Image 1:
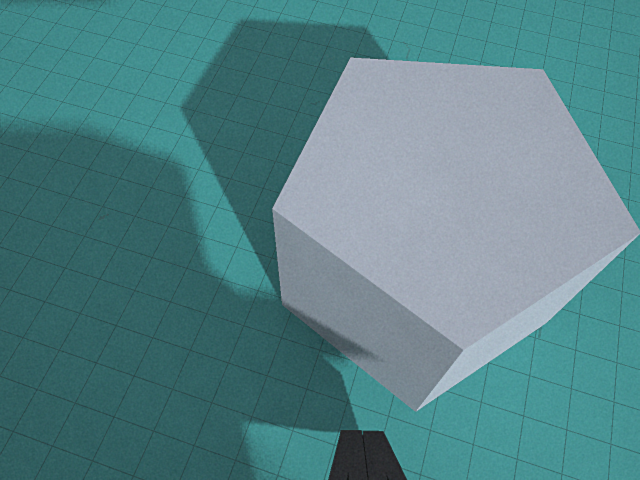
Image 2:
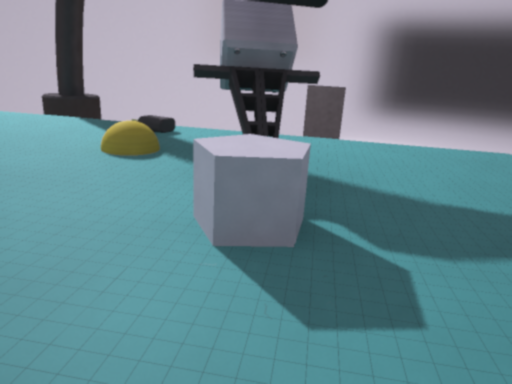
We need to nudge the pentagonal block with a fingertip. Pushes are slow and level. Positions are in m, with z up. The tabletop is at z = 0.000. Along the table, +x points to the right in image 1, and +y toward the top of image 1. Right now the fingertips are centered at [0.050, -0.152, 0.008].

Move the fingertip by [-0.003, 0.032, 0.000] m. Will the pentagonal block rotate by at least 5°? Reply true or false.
true

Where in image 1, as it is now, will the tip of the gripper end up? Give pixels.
[344, 295]

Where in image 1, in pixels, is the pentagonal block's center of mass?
[430, 231]

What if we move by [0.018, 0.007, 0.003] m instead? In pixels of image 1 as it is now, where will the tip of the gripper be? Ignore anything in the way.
[450, 407]
